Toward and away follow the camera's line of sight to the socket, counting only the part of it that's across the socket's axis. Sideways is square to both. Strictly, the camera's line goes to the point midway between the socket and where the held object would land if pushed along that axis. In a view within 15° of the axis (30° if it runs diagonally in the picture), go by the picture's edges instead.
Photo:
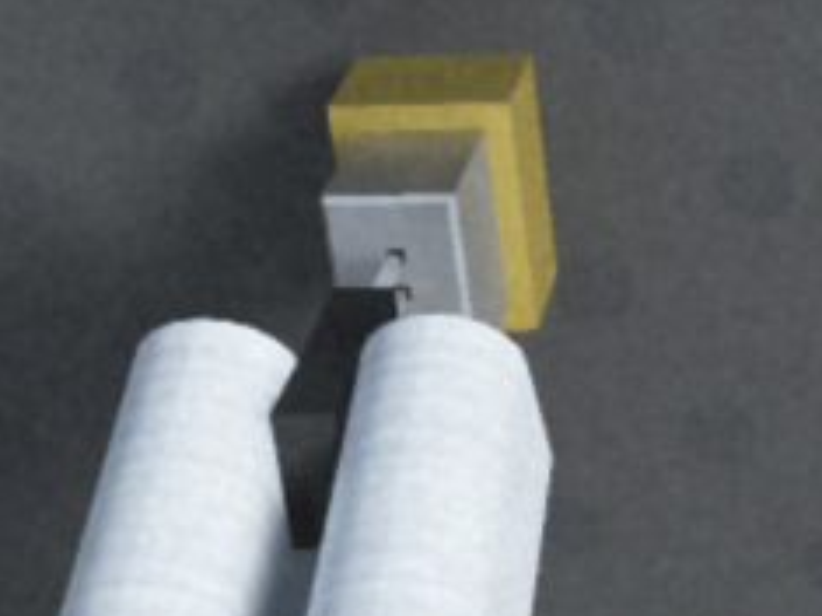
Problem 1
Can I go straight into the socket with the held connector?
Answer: Yes. It's lined up and straight, so push it straight in.
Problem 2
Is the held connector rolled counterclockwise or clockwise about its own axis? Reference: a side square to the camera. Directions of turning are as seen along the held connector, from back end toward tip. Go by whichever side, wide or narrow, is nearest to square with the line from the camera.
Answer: Counterclockwise
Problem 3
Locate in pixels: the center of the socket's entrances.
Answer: [400, 294]
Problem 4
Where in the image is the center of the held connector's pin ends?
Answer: [400, 296]
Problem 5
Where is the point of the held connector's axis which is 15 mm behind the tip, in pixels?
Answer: [342, 419]
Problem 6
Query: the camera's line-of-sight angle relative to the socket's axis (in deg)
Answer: 31
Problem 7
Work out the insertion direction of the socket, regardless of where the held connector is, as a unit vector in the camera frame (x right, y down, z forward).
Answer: [-0.01, -0.44, 0.90]
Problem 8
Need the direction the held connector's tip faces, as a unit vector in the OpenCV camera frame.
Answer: [-0.01, -0.44, 0.90]
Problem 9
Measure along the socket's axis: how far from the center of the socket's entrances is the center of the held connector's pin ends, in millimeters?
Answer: 0.2 mm
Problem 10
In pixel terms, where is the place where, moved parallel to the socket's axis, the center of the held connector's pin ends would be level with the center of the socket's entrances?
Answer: [400, 295]
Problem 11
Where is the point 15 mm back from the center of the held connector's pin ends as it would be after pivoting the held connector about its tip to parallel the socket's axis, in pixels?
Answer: [342, 420]
